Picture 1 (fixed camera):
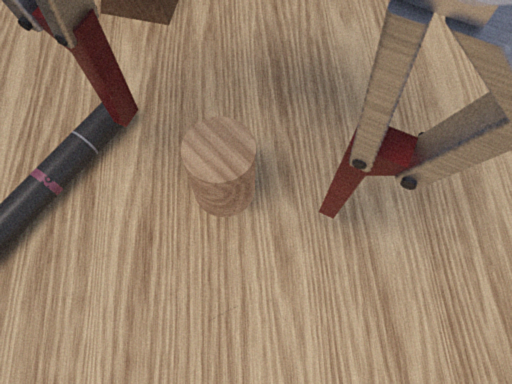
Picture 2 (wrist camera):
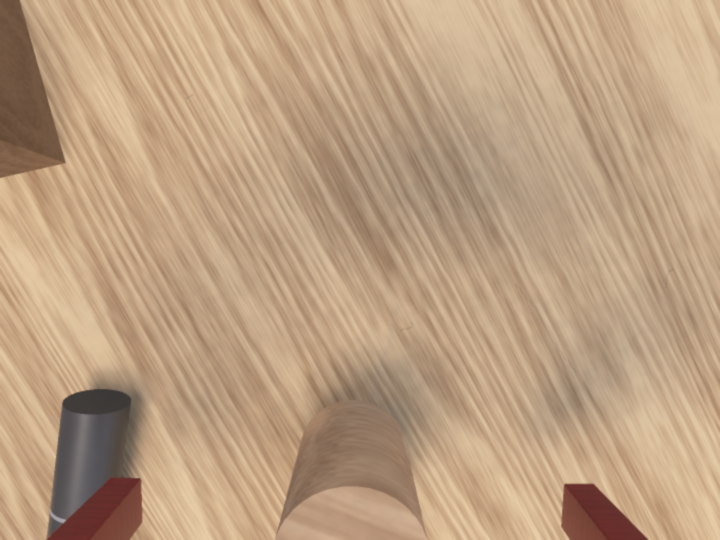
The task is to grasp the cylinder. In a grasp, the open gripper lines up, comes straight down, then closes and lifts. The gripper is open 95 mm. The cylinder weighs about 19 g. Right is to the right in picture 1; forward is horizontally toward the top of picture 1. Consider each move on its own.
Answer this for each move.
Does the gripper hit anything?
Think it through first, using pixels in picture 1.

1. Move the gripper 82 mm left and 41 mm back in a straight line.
Path of the gripper's tip: [224, 158] to [18, 247]
Height above the table: 29 mm to 29 mm
Nothing is in the way.
Answer: No

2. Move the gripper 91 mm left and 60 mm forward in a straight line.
Path of the gripper's tip: [224, 158] to [46, 48]
Height above the table: 29 mm to 29 mm
After 33 mm, a finger hits the cylinder at [254, 157].
Answer: Yes
